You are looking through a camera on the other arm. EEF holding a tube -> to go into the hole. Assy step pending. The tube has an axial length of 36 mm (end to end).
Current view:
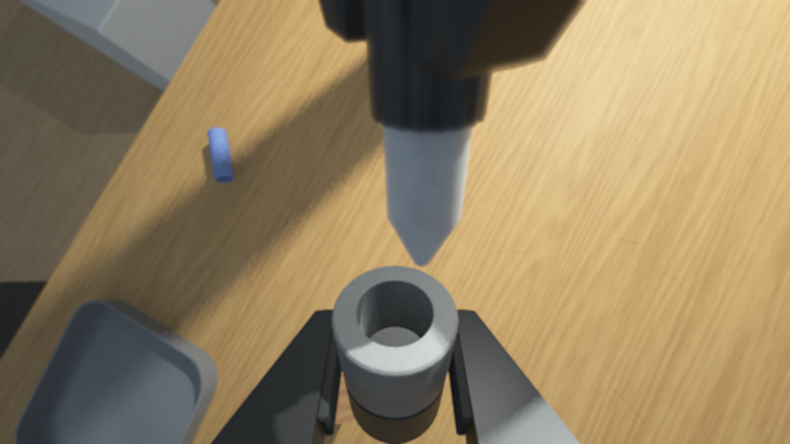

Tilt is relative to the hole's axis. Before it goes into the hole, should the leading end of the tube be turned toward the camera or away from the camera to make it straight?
away
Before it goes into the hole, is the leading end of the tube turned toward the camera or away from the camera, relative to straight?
toward
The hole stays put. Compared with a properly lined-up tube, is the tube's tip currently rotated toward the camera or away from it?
The tip is rotated 3° toward the camera.
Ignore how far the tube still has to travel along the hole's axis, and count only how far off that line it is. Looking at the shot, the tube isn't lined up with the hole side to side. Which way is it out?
Right
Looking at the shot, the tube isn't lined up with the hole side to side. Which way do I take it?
Left
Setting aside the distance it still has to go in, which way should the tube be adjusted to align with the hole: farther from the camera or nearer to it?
Nearer
